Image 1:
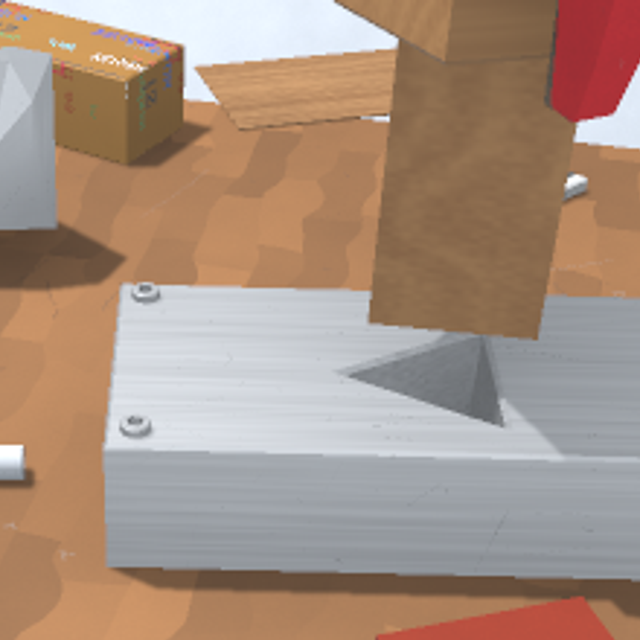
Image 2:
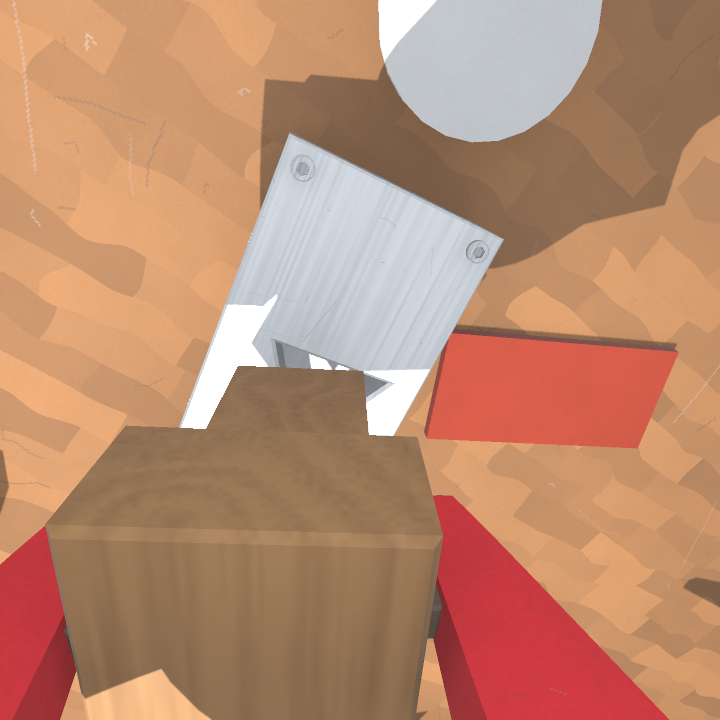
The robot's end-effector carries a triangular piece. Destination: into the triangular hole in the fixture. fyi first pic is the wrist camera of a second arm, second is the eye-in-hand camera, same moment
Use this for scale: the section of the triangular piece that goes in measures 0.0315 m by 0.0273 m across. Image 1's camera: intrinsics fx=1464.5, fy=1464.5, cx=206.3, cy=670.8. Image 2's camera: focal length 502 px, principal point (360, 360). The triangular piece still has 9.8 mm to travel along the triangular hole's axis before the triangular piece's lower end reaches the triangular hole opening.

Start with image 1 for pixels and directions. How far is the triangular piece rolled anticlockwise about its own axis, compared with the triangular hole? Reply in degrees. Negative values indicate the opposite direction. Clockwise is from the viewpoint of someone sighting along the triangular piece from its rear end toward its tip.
21
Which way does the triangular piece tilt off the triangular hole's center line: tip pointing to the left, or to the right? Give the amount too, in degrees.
1 deg right
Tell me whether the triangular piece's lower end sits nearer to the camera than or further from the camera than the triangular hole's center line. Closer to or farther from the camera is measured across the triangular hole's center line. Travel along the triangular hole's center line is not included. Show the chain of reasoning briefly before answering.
Image 1: tip at (453, 312), triangular hole at (443, 374)
Image 2: tip at (300, 400), triangular hole at (319, 393)
Let g be the gap along the axis, d the offset away from image 1's camera, and s the offset to the right in image 1
s ≈ -0.1 mm
In image 1 it looks 11.8 mm out along the axis: 0.85 g + 0.52 d = 11.8
In image 2 it looks 1.2 mm out along the axis: 0.48 g - 0.55 d - 0.68 s = 1.2
Solving: g = 9.9 mm, d = 6.6 mm
Final answer: further
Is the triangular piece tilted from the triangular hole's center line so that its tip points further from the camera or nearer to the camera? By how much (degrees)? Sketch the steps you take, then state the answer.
If it were straight, the triangular piece would be seen about 61° from end-on
It's seen about 67° from end-on
Its rear end leans 67 - 61 = 6° further from the camera, so its tip points nearer to the camera
Final answer: 6 deg nearer
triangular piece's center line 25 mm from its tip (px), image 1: (472, 181)
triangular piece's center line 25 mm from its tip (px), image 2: (290, 453)
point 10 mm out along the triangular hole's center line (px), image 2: (321, 412)
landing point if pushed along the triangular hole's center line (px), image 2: (299, 383)
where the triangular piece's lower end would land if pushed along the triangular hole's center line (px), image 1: (446, 357)
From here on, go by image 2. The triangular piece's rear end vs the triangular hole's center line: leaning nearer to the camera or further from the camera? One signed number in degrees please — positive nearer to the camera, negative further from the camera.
3
